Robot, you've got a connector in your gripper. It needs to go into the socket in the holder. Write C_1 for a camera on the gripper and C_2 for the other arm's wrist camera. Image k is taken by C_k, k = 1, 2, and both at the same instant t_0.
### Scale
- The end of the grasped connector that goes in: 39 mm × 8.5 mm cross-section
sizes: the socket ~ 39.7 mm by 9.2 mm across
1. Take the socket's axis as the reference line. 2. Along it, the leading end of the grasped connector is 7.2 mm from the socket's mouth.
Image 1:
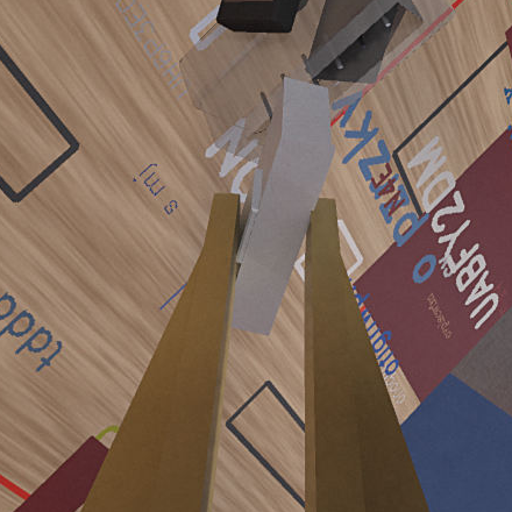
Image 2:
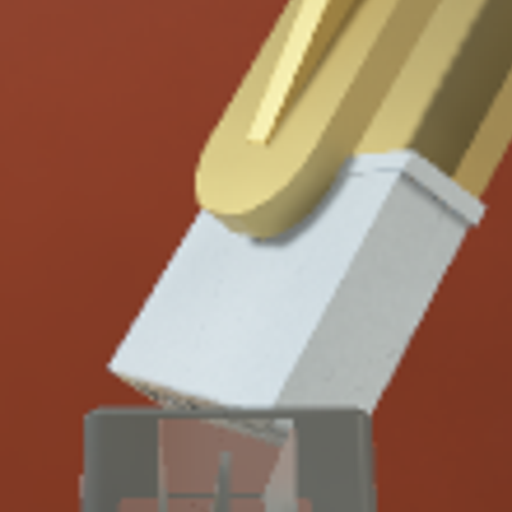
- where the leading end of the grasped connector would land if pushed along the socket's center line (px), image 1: (267, 142)
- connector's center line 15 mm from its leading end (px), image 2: (284, 279)
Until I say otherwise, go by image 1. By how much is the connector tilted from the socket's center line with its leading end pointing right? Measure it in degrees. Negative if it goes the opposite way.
10
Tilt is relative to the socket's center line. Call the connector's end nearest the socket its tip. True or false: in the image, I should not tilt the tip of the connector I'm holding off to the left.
False
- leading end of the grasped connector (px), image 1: (278, 169)
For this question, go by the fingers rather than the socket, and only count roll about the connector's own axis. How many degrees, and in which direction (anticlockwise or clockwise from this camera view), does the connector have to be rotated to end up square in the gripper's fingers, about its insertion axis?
13°, anticlockwise
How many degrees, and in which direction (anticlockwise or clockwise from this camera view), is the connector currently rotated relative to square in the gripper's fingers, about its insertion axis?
13°, clockwise
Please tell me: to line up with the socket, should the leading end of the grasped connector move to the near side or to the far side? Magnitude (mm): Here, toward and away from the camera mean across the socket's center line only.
8.8 mm to the near side
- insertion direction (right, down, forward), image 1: [-0.29, -0.80, 0.52]
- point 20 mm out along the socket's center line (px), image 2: (217, 226)
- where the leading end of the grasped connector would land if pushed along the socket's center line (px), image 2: (210, 491)
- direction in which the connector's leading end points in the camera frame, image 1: [0.05, -0.55, 0.83]
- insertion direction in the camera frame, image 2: [0.00, 0.91, -0.42]
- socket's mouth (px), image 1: (332, 82)
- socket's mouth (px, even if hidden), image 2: (220, 462)
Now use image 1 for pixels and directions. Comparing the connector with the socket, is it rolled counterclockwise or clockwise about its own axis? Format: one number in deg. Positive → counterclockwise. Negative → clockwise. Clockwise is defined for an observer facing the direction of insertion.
28
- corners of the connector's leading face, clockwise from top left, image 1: (284, 75), (328, 87), (272, 251), (233, 242)
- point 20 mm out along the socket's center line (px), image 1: (370, 161)
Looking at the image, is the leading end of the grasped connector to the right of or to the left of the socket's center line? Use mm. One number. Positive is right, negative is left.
-16.4
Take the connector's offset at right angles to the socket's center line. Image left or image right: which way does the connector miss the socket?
Image left
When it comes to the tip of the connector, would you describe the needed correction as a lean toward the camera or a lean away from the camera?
Toward
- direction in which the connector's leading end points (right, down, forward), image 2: [-0.50, 0.80, -0.32]
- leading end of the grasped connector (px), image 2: (209, 412)
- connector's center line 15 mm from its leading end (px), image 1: (276, 209)
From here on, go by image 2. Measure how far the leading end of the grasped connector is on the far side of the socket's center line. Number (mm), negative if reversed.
18.6
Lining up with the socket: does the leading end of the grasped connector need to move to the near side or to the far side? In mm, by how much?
18.6 mm to the near side
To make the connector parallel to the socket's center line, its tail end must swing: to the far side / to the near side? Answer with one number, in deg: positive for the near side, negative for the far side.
-3
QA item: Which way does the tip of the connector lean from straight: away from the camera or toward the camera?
The tip leans 3° away from the camera.
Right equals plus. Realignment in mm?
0.9 mm
